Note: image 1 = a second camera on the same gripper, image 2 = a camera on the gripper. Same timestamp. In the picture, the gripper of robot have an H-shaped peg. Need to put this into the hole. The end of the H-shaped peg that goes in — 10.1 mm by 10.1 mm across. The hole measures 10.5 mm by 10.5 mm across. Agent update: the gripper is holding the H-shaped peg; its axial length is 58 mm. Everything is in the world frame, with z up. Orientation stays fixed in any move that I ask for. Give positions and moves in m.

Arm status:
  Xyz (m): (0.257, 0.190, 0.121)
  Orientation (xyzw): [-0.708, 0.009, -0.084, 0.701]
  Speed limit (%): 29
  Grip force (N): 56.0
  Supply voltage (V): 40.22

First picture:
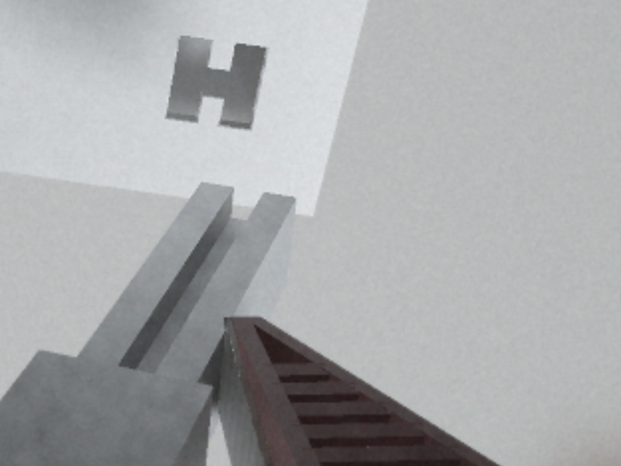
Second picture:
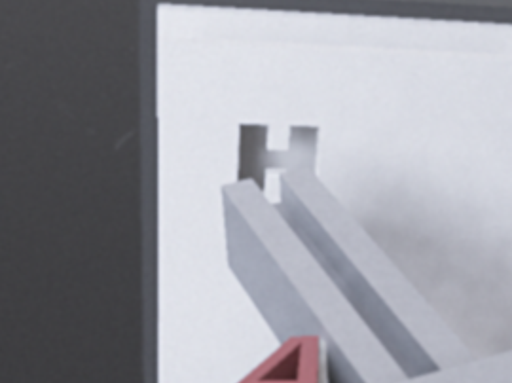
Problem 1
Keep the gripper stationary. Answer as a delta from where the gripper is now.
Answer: (0.000, 0.000, 0.000)
